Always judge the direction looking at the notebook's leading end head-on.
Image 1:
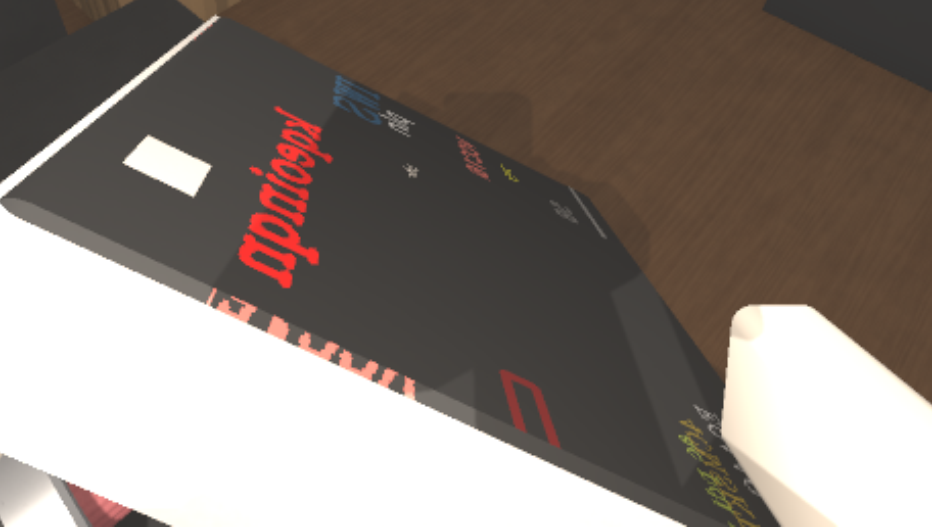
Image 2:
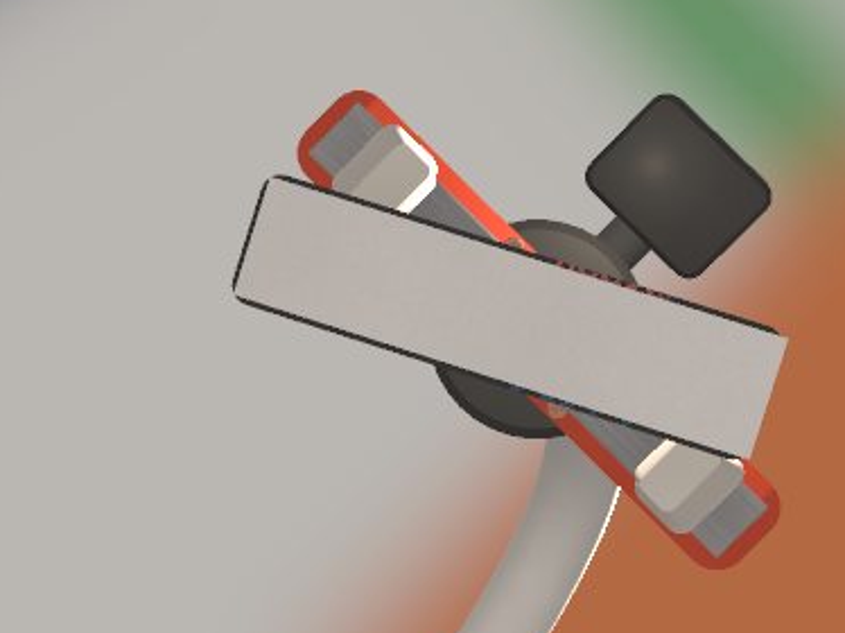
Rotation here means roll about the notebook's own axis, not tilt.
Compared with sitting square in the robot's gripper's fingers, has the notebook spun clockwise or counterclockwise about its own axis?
Counterclockwise
